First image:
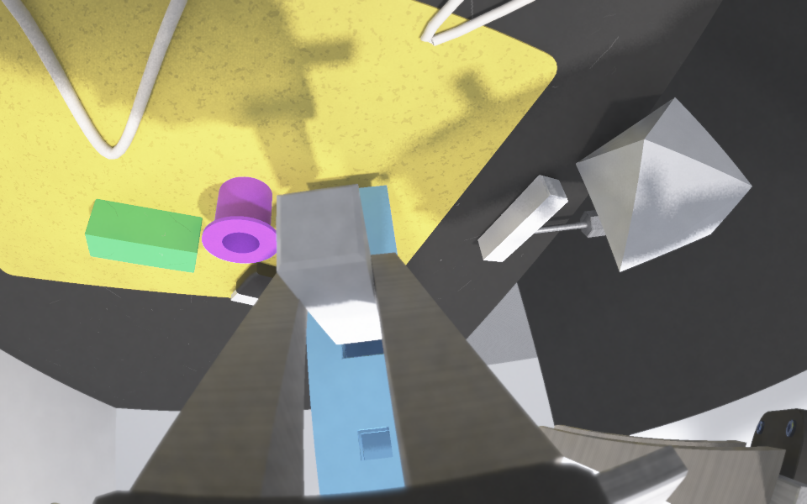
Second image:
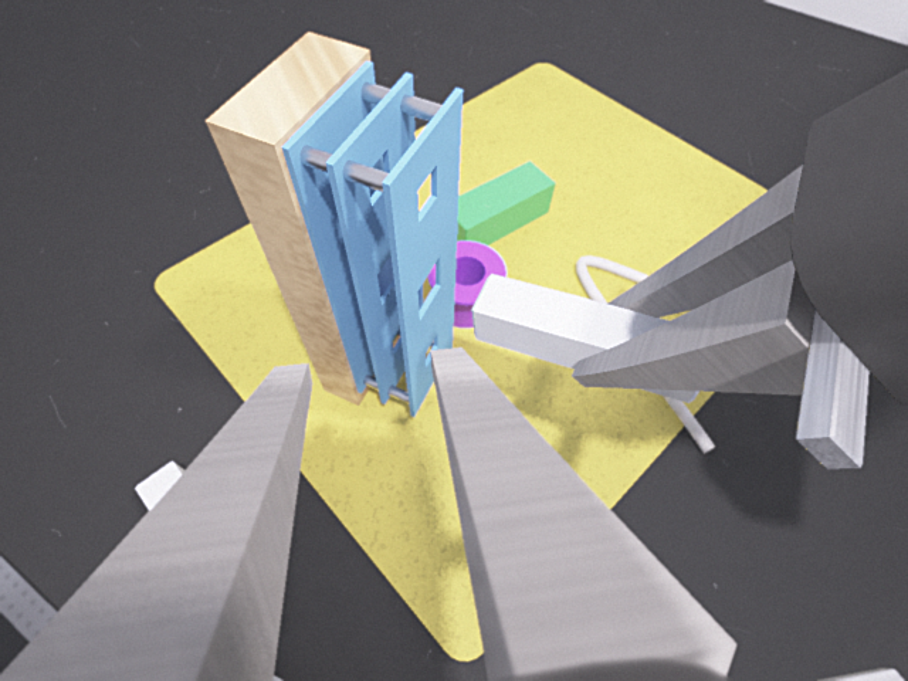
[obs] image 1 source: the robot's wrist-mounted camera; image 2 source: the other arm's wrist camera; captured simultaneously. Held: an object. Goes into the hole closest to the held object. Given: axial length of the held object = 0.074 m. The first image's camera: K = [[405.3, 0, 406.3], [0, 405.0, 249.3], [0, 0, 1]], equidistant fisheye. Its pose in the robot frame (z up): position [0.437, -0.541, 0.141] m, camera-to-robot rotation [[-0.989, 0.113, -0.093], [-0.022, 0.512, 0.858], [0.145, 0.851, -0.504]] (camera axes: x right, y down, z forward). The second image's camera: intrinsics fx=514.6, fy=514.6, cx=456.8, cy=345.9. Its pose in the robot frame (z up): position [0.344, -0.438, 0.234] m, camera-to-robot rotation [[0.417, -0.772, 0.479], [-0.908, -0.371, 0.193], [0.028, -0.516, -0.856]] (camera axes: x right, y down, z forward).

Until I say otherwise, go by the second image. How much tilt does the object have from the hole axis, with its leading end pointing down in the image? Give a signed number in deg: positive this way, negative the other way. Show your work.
Leading end at (480, 306)
30 mm back along its center line: (564, 330)
If it were straight, that would be at (562, 338)
The difference has a component of 8.4 px up in the image
At about 3.01 px/mm, that's 8.4 / 3.01 = 2.8 mm
Its rear end leans asin(2.8 / 30) = 5° that way, so its leading end points down in the image
Answer: 5
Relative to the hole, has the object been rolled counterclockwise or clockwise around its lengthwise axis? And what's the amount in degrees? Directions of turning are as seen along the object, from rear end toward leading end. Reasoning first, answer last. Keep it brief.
Across its leading end, its midline runs from (473, 322) to (488, 291)
Matched to the hole, that would run from (473, 322) to (488, 291)
So it's rolled about 0°
Answer: 0°
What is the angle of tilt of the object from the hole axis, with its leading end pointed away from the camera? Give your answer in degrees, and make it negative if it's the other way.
5
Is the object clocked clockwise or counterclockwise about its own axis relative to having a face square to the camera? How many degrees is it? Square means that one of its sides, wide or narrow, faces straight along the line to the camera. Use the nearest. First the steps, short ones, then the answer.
Across its leading end, its midline runs from (473, 322) to (488, 291)
Square to the camera, that would run from (475, 326) to (486, 286)
So it's rolled about 36° clockwise
Answer: Clockwise, 36°
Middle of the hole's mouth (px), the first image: (361, 335)
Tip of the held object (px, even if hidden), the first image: (357, 319)
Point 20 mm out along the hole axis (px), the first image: (357, 317)
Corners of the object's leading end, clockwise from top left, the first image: (336, 303), (375, 298), (380, 336), (340, 341)
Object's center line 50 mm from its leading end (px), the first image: (336, 269)
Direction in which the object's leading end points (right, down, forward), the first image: [-0.01, 0.40, 0.92]
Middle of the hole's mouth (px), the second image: (430, 288)
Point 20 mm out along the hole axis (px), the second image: (481, 308)
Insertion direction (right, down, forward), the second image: [-0.91, -0.37, 0.19]
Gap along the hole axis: 19.6 mm
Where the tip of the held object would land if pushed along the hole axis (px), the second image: (430, 287)
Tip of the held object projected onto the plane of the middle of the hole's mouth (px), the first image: (362, 337)
